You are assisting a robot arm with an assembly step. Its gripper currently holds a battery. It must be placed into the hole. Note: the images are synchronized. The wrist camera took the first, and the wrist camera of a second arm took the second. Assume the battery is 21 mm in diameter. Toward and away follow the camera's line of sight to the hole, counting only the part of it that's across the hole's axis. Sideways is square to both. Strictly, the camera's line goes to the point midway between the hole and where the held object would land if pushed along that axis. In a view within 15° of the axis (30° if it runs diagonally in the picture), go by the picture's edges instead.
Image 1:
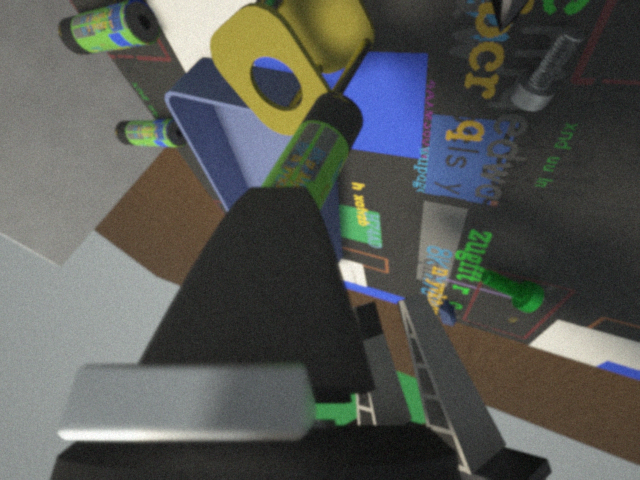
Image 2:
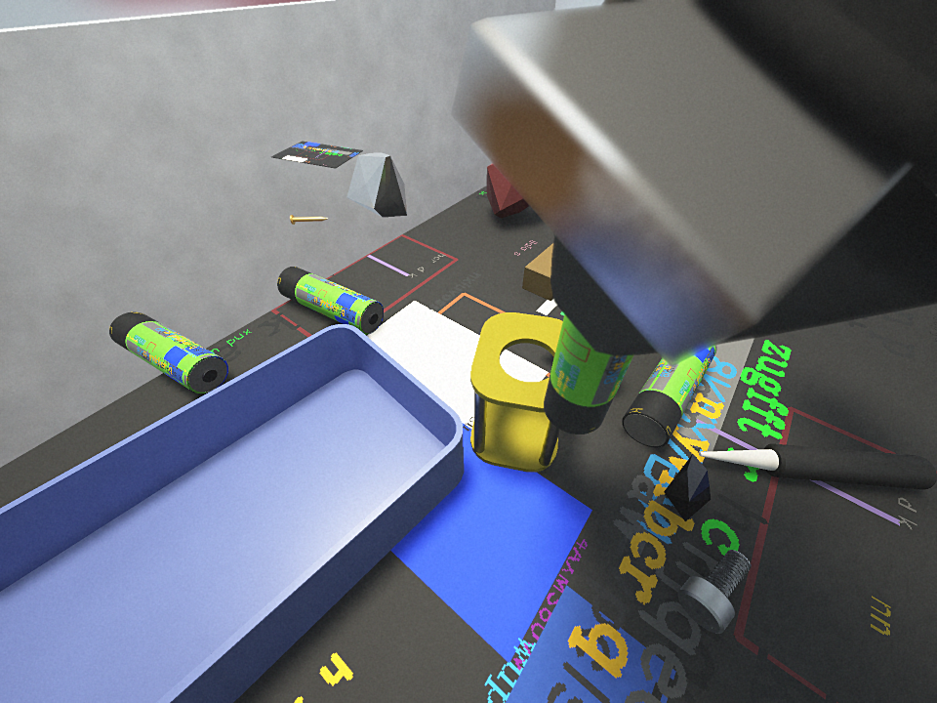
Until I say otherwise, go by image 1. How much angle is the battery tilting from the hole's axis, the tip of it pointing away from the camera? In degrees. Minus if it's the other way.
0
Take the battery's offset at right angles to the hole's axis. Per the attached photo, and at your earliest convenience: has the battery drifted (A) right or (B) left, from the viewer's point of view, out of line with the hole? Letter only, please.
A
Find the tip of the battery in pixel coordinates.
(338, 115)
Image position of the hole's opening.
(276, 86)
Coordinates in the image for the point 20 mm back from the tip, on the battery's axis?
(318, 151)
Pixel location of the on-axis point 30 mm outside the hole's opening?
(237, 137)
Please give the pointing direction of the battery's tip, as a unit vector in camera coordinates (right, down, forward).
[0.40, -0.81, 0.44]
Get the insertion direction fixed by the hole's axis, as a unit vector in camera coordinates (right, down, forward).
[0.40, -0.81, 0.44]
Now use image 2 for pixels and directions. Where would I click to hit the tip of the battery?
(573, 408)
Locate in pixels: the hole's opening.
(528, 358)
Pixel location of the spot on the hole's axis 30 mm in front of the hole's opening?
(538, 299)
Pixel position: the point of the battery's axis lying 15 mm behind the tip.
(582, 382)
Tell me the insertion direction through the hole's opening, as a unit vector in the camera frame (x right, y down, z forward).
[0.00, 0.68, 0.73]
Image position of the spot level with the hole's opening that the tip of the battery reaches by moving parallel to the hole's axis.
(573, 409)
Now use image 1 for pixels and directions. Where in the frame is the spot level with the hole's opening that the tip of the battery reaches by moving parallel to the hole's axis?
(338, 115)
